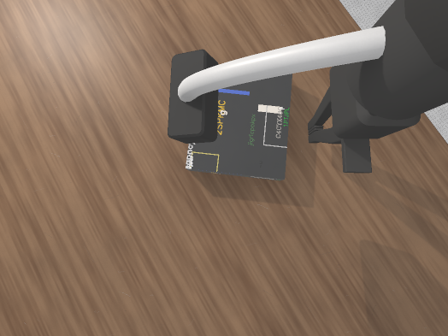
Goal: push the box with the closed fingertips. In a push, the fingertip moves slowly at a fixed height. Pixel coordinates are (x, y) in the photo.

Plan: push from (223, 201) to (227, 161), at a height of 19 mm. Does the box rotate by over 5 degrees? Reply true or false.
false
